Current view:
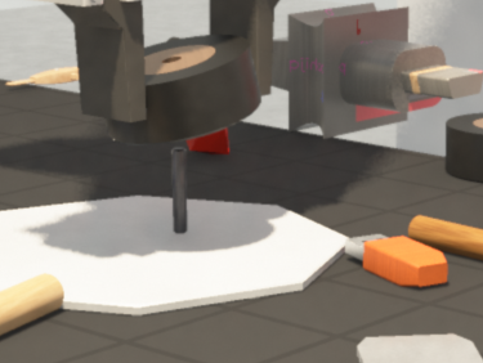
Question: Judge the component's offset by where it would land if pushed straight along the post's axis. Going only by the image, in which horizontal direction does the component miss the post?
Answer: Rightward
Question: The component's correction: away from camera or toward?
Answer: Away from the camera.
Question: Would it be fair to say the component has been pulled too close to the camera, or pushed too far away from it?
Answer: pulled
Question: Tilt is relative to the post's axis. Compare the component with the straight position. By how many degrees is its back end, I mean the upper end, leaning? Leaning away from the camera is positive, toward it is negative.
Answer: -6°
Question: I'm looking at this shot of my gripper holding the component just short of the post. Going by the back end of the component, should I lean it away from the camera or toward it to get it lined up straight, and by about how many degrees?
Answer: Away from the camera, 6°
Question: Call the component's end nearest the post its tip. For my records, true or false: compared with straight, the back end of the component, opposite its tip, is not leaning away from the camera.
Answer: True
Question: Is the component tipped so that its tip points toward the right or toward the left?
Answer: Its tip points toward the right.
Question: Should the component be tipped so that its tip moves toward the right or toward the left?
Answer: Its tip should move toward the left.
